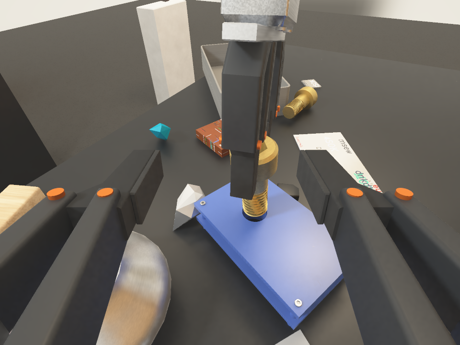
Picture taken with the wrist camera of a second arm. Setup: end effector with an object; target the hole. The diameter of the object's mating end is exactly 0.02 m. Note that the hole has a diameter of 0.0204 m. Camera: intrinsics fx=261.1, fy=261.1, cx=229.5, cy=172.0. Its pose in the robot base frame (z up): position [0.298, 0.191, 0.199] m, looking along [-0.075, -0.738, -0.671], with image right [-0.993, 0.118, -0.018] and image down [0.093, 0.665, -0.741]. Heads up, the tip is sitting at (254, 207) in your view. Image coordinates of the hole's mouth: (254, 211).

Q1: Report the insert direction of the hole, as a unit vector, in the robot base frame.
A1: [0.00, 0.00, -1.00]
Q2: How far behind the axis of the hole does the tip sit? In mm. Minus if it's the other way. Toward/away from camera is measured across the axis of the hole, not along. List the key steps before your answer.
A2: Tip at (254, 207), hole at (254, 211)
Gap along the axis ≈ 5.4 mm
Pushed straight in, it lands at (254, 211)
Its miss has a component of 0.1 px toward the viewer
Scale that way ≈ 0.96 px/mm
Offset = 0.1 / 0.96 = 0.1 mm
Answer: -0.1
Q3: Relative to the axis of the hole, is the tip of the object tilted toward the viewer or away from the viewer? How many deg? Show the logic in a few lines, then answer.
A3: If it were straight, the object would be seen about 40° from end-on
It's seen about 37° from end-on
Its top leans 40 - 37 = 3° toward the viewer, so its tip points away from the viewer
Answer: 3 deg away
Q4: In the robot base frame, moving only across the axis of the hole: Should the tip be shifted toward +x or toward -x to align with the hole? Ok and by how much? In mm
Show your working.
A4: Move to the right ≈ 0.0 mm, along [-0.97, 0.24, 0.00]
Move away from the viewer ≈ 0.1 mm, along [-0.24, -0.97, 0.00]
x: 0.0 × -0.97 + 0.1 × -0.24 = 0.0 mm
Answer: 0.0 mm
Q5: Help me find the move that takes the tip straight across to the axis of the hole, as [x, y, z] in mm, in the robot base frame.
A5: [0.0, -0.1, 0.0]
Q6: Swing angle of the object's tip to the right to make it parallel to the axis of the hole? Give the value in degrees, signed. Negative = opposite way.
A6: -3
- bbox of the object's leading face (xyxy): [243, 198, 266, 216]
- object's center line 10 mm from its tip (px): (254, 199)
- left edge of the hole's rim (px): (242, 210)
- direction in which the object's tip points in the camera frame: [0.08, 0.70, 0.71]
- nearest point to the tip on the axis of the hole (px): (254, 207)
